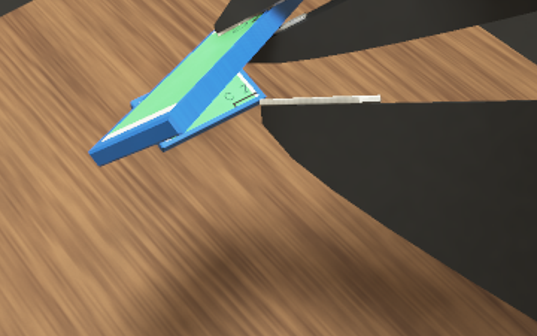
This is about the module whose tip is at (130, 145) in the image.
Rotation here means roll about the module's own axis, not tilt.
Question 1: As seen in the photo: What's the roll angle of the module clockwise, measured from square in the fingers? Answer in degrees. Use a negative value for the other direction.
-2
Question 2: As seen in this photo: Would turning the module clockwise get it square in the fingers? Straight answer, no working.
yes
